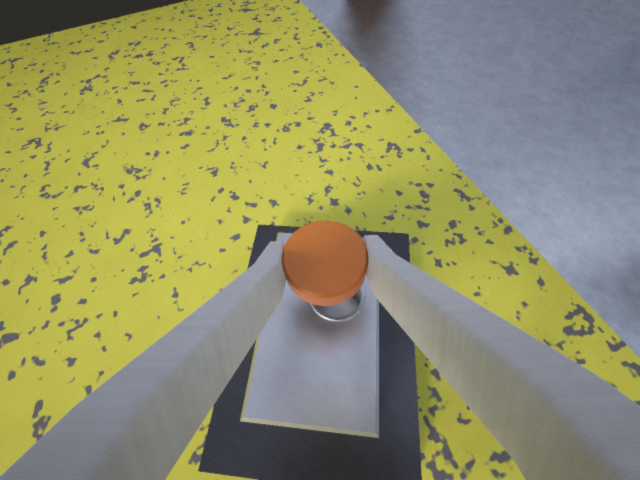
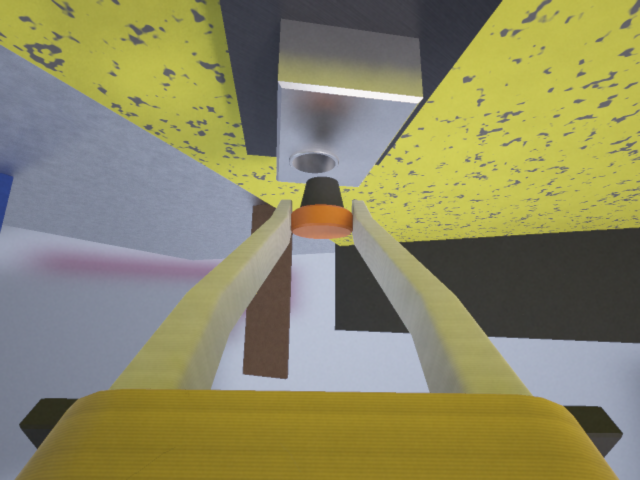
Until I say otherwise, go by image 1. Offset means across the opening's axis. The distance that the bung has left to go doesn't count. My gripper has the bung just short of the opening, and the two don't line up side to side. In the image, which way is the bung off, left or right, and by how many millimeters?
Left, 4.5 mm
